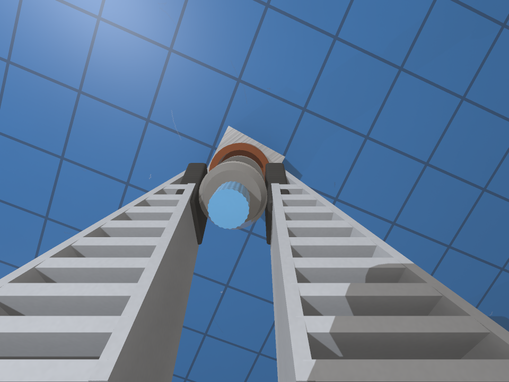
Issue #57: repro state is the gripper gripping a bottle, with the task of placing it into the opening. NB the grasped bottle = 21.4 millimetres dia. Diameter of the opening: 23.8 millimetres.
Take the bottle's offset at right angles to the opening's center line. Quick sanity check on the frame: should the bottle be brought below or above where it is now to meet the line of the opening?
Above
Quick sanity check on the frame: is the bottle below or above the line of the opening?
Below
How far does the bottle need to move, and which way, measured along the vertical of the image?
0.9 mm toward the top
